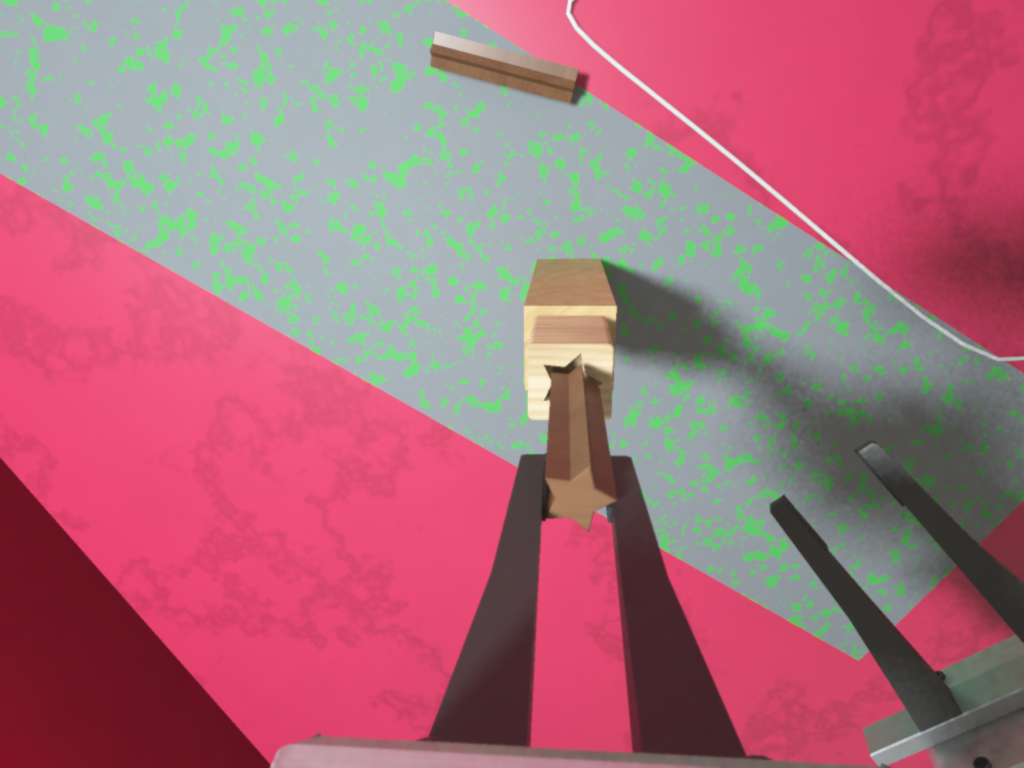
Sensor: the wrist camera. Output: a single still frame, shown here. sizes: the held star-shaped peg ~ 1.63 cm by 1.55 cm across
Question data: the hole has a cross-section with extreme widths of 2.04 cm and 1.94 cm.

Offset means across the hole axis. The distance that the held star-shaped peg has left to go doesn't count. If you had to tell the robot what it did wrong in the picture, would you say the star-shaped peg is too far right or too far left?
I'd say it's too far right.

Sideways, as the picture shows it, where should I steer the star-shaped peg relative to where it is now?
Further left

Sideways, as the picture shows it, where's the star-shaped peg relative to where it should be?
Too far right
